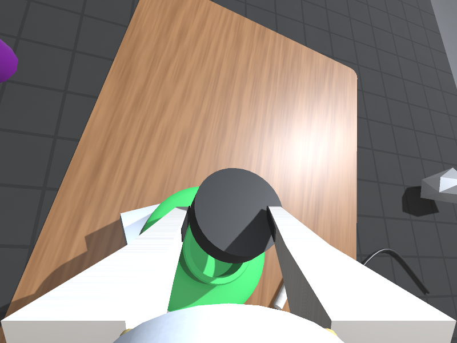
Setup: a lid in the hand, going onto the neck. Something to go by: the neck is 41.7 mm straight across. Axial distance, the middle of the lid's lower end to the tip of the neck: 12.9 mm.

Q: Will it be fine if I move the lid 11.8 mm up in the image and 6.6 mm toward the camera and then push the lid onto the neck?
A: Not yet. That move goes the wrong way. Tilt the lid's tail end 12° down in the image, pivoting on its leading end. Move the lid 11.8 mm down in the image and 6.6 mm toward the camera. Then guide it straight on.
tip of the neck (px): (219, 246)
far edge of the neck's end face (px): (249, 236)
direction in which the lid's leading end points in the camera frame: [-0.29, 0.48, 0.83]
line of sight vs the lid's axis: 27°
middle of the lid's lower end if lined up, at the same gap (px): (227, 244)
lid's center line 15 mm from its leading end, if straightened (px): (242, 214)
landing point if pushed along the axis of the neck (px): (223, 222)
